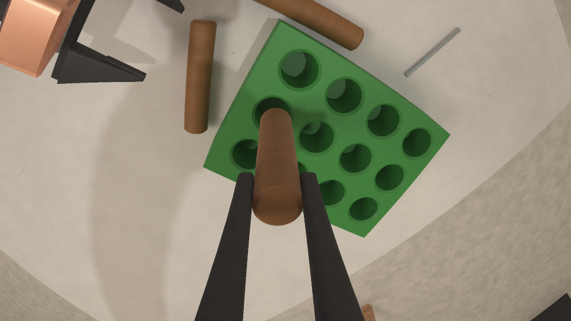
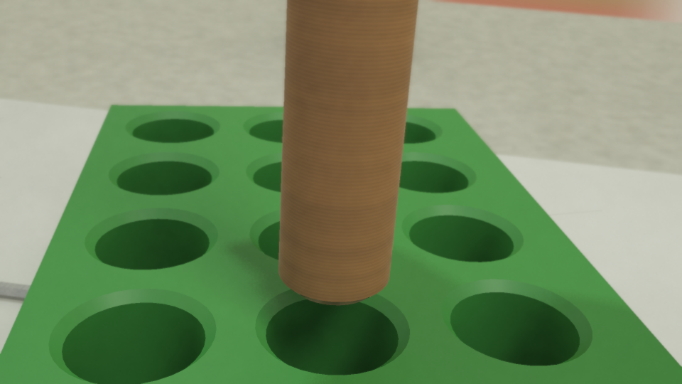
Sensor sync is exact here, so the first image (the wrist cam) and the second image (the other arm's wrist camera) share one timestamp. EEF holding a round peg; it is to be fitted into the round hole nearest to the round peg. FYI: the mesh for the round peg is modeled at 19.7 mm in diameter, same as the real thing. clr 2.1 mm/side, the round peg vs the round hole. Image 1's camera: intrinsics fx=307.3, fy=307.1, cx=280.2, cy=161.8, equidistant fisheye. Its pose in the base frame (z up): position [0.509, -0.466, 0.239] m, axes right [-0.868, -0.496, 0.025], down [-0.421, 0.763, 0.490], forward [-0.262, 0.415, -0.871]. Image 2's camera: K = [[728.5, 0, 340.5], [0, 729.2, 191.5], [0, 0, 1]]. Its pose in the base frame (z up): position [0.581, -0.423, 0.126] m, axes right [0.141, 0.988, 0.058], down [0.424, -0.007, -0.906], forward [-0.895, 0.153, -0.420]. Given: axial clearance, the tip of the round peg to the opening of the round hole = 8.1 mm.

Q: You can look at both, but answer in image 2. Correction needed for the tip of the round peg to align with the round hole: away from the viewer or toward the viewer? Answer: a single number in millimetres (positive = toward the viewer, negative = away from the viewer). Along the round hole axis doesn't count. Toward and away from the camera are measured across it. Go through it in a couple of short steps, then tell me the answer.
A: Image 2: leading end at (333, 280), round hole at (332, 325)
Image 1: leading end at (275, 121), round hole at (272, 115)
Let g be the gap along the axis, d the offset away from image 2's camera, and s the offset to the right in image 2
s ≈ -0.4 mm
In image 2 it looks 7.8 mm out along the axis: 0.82 g + 0.58 d = 7.8
In image 1 it looks 1.9 mm across the axis (right is positive): 0.78 d - 0.63 s = 1.9
Solving: g = 8.0 mm, d = 2.1 mm
Final answer: 2.1
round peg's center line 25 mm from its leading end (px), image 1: (276, 137)
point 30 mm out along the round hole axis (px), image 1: (273, 133)
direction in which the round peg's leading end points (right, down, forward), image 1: [-0.02, -0.49, 0.87]
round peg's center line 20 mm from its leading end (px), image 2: (340, 177)
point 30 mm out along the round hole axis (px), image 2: (342, 171)
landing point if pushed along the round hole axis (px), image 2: (331, 318)
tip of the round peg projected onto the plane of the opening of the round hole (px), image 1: (275, 116)
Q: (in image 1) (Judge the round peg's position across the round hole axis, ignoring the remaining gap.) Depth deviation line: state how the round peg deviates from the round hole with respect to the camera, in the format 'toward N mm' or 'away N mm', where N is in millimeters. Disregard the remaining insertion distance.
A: away 1.0 mm
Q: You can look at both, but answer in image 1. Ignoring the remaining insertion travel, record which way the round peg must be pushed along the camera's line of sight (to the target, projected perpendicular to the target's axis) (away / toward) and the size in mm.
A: Toward, 1.0 mm
